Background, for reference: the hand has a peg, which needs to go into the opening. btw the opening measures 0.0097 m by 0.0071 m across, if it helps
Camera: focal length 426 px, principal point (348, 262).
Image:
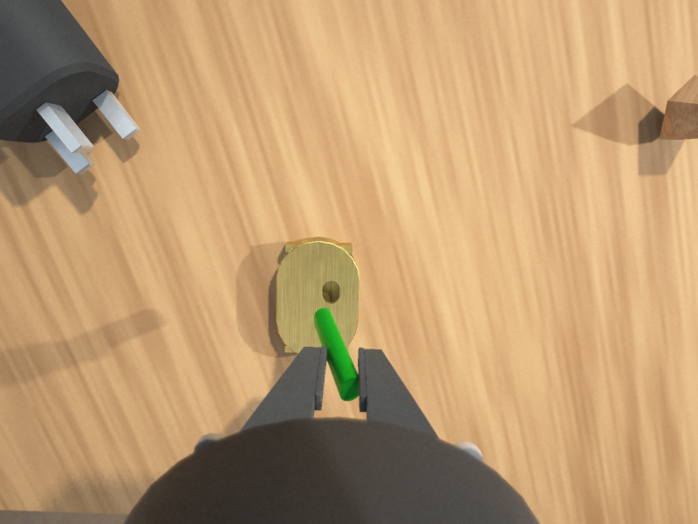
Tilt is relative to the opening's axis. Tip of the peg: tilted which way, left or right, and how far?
12.9° to the left
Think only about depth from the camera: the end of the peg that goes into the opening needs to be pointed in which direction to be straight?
Away from the camera
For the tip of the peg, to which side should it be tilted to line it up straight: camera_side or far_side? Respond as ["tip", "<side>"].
["tip", "far_side"]
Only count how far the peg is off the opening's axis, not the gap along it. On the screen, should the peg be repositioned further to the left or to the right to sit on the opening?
It should be repositioned further to the right.
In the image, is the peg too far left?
Yes
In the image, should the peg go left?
No
